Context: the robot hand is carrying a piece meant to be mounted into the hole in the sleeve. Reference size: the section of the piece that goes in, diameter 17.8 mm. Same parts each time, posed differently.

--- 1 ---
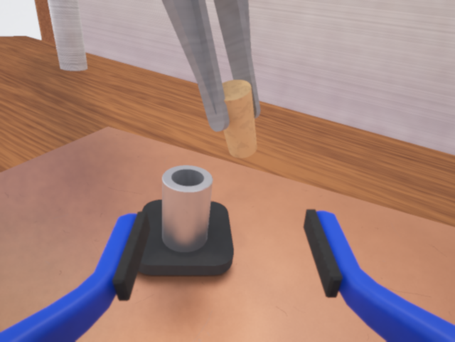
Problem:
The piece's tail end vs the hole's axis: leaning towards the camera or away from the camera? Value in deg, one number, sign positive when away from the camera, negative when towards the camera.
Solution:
-17
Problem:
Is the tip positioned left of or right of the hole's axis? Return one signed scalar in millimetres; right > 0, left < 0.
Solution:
29.5
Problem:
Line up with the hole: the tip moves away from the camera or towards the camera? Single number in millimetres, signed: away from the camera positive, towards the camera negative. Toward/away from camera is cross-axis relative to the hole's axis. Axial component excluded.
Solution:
-15.4
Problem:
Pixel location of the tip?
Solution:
[242, 148]
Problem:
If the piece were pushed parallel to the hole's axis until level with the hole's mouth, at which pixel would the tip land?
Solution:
[239, 169]
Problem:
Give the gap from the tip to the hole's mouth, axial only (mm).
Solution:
14.0

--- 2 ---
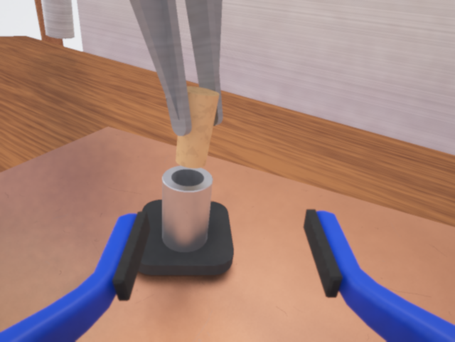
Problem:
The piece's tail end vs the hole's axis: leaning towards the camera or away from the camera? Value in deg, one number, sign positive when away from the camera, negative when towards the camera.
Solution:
4
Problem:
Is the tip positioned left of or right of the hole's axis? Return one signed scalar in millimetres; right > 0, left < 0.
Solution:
1.2
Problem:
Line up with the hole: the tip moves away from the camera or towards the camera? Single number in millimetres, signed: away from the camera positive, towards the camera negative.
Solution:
-2.3
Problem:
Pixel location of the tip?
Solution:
[190, 161]
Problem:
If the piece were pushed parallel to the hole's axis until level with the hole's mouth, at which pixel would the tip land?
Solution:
[190, 175]
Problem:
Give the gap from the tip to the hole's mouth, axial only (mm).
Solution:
8.7

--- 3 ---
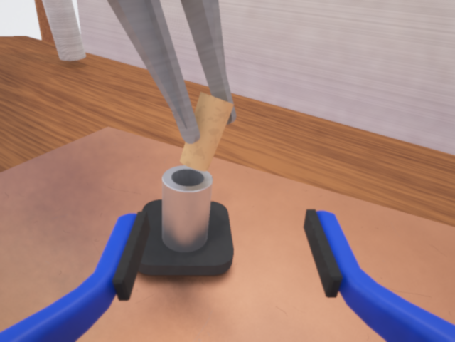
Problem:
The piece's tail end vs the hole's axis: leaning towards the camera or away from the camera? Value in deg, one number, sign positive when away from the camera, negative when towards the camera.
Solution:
15
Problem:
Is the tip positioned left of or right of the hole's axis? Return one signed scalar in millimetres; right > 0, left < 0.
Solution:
3.1
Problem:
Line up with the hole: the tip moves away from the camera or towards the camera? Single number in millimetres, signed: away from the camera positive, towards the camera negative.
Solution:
-3.6
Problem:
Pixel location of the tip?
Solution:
[194, 165]
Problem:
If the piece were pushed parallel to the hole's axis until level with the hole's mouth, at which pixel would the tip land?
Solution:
[193, 174]
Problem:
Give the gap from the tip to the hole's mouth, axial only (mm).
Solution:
5.9

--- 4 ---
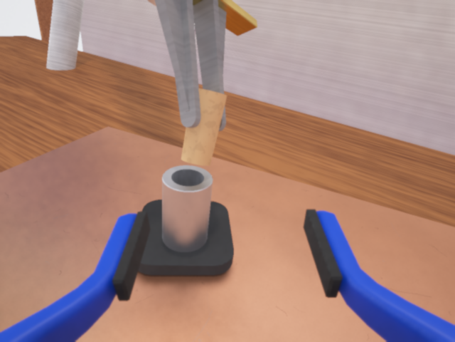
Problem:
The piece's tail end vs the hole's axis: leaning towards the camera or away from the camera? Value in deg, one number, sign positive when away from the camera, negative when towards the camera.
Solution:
19
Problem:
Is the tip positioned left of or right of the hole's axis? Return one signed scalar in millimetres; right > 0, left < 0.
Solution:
3.9
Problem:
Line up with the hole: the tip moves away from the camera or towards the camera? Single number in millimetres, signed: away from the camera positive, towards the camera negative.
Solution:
-4.2
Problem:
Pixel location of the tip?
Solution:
[195, 161]
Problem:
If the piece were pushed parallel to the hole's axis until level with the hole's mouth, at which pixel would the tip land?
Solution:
[195, 173]
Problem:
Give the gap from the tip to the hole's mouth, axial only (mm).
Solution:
7.7

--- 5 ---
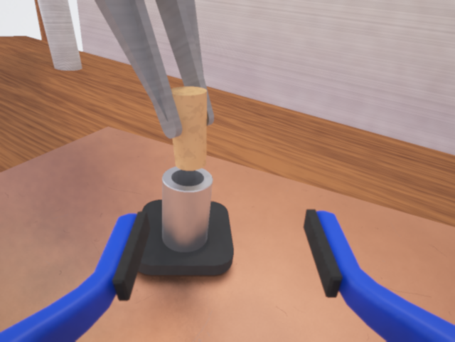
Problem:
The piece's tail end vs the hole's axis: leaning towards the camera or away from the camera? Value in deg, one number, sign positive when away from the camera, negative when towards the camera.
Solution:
3
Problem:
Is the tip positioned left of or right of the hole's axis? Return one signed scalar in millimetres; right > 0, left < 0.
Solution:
1.3
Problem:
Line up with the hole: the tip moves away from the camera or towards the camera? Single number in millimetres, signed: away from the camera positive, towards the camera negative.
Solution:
1.2
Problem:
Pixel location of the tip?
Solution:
[190, 163]
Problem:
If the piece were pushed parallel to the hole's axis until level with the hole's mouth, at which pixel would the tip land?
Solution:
[190, 178]
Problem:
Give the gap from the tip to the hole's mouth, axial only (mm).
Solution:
9.5

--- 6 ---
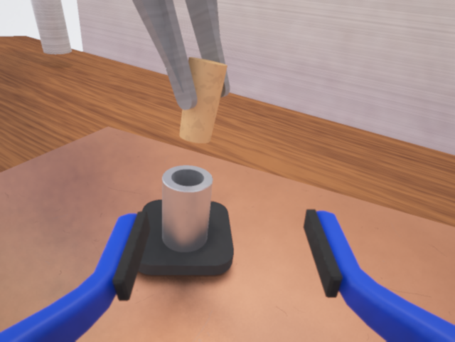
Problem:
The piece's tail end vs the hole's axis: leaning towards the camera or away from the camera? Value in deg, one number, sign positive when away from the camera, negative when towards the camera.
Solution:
7
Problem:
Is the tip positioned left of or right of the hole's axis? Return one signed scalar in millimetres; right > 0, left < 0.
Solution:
2.7
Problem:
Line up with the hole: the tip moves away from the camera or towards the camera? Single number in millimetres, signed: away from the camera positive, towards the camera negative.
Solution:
-2.8
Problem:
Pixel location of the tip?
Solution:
[194, 137]
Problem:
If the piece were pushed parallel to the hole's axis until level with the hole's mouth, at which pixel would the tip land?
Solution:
[192, 175]
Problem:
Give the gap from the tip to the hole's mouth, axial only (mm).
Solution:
23.0

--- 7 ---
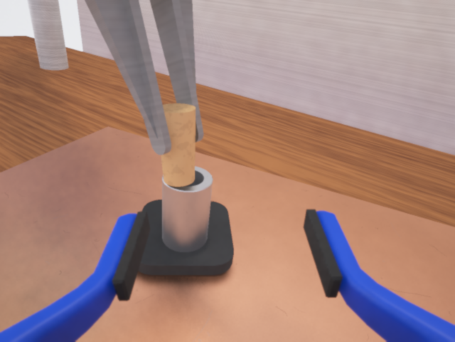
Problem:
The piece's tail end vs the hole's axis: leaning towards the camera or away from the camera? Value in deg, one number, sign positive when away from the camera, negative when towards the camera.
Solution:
4
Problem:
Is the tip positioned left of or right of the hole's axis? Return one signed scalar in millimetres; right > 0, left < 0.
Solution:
-4.6
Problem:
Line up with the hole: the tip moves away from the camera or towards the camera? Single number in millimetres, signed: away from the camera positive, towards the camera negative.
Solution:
4.5
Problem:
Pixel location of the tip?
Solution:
[179, 179]
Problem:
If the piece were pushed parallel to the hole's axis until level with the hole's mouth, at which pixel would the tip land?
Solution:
[179, 181]
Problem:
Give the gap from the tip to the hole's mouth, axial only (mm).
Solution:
1.3

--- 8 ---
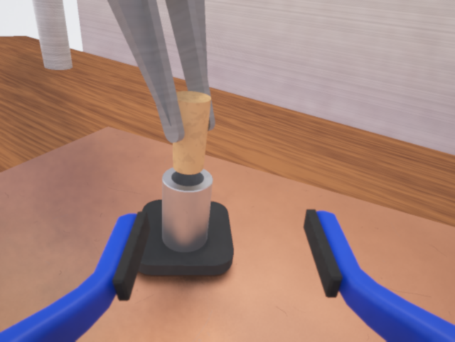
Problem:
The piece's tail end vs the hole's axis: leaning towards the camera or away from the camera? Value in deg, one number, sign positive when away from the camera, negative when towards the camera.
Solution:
0
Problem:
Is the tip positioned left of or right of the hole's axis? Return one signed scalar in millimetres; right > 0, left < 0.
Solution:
0.0
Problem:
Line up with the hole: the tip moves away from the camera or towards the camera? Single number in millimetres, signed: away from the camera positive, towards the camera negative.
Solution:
0.0
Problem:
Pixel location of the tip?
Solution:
[188, 166]
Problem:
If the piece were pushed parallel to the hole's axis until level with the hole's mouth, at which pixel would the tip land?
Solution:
[187, 177]
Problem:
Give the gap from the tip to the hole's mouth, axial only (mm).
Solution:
6.8
